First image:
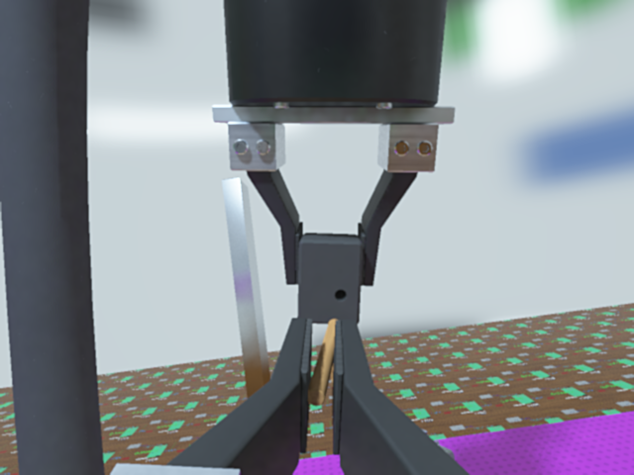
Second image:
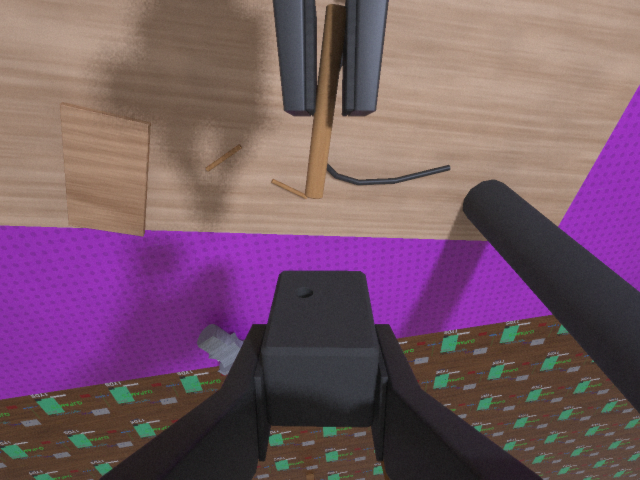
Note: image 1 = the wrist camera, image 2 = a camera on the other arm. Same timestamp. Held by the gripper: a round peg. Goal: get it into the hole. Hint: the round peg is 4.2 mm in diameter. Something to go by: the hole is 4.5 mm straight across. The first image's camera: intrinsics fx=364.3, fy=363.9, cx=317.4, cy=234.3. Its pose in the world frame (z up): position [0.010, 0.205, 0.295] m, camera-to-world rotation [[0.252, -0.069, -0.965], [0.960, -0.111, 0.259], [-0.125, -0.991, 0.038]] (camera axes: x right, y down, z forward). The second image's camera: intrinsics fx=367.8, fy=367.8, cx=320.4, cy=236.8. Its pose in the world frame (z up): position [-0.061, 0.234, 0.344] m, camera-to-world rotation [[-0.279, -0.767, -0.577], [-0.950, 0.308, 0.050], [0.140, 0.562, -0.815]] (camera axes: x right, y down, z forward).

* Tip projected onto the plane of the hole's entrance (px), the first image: (333, 300)
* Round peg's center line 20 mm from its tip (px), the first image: (326, 356)
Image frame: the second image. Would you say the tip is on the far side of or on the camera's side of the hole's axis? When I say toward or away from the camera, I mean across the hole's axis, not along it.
Far side
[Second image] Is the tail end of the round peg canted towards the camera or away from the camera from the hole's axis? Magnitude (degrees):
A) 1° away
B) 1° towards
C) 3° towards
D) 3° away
D
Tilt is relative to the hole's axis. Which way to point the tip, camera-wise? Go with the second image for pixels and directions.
Away from the camera.
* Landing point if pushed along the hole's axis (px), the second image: (314, 287)
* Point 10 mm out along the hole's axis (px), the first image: (341, 303)
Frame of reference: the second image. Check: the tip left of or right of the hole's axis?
Right
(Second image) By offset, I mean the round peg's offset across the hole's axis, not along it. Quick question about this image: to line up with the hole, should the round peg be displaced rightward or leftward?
It should be displaced leftward.
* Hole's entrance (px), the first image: (340, 295)
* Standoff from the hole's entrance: 25 mm
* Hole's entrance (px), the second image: (304, 292)
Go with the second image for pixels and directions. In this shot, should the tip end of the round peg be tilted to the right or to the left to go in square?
It should be tilted to the right.
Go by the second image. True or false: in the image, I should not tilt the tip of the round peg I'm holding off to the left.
True
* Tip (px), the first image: (334, 324)
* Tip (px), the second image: (313, 196)
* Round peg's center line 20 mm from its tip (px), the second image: (325, 104)
